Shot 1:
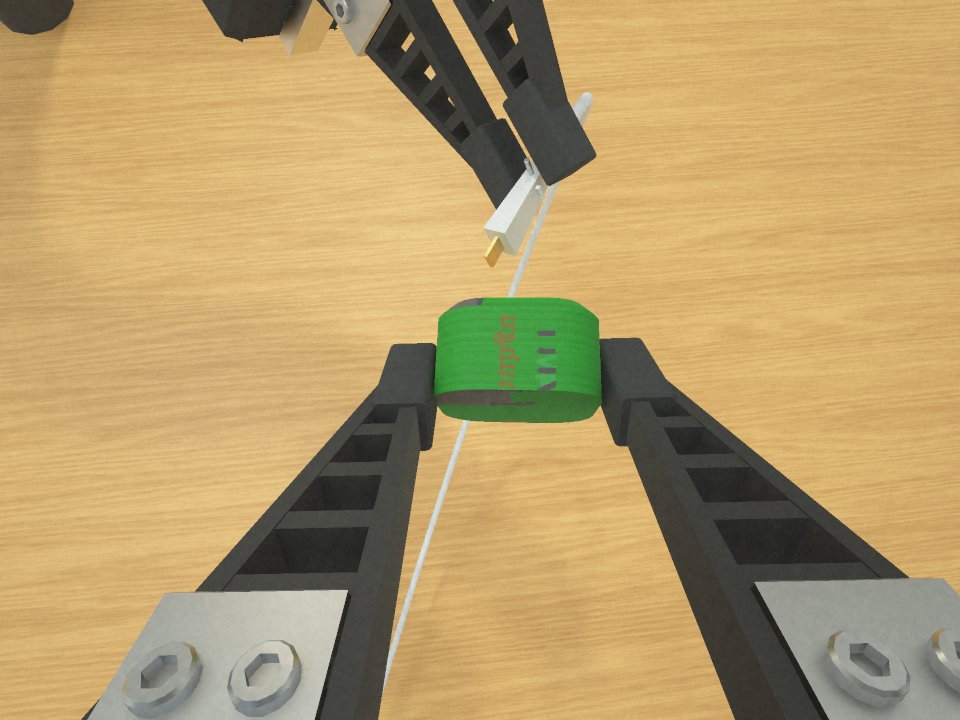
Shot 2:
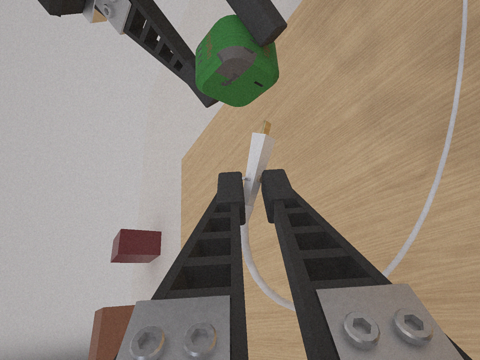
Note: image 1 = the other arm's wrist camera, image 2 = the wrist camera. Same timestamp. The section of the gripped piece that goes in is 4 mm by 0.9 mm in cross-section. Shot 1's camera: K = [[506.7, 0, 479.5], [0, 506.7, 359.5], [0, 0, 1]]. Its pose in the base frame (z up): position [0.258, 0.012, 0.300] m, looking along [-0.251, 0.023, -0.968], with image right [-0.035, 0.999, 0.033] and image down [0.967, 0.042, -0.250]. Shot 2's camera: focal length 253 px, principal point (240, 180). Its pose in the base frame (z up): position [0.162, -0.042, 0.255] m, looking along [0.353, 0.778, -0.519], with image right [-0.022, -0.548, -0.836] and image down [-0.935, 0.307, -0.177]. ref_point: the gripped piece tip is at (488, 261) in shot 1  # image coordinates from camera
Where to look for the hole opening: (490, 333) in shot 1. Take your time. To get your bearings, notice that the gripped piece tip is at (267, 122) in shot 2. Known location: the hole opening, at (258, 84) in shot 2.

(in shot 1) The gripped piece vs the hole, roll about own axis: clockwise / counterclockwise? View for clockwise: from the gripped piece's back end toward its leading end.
clockwise
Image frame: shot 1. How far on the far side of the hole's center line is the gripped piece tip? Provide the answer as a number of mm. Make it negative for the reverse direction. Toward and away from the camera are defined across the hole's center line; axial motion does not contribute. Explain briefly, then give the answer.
Shot 1: leading end at (488, 261), hole at (490, 333)
Shot 2: leading end at (267, 122), hole at (258, 84)
Let g be the gap along the axis, d the offset away from shot 1's camera, and s the offset to the right in shot 1
s ≈ -1.0 mm
In shot 1 it looks 14.8 mm out along the axis: 0.94 g - 0.35 d = 14.8
In shot 2 it looks 1.8 mm across the axis (right is positive): 0.72 d - 0.69 s = 1.8
Solving: g = 16.3 mm, d = 1.5 mm
Answer: 1.5
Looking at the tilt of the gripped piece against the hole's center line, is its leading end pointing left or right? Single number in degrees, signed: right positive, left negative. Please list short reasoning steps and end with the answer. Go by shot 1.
Leading end at (488, 261)
20 mm back along its center line: (532, 186)
If it were straight, that would be at (490, 179)
The difference has a component of 41.3 px right
At about 4.61 px/mm, that's 41.3 / 4.61 = 9.0 mm
Its back end leans asin(9.0 / 20) = 27° that way, so its leading end points left
Answer: -27
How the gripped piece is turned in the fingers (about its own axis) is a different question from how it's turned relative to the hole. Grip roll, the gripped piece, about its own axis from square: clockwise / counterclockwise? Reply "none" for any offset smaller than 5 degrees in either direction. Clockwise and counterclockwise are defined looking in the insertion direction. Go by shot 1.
counterclockwise
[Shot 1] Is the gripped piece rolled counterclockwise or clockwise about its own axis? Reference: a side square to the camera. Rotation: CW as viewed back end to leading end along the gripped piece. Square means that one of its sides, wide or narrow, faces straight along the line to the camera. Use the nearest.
clockwise
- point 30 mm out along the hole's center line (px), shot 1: (494, 200)
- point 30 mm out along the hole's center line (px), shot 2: (266, 157)
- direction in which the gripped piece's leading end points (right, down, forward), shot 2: [0.24, -0.97, -0.02]
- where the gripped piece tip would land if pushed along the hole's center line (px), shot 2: (263, 84)
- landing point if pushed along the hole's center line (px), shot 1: (485, 336)
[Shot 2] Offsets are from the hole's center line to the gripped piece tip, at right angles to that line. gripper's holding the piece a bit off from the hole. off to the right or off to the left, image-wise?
to the right
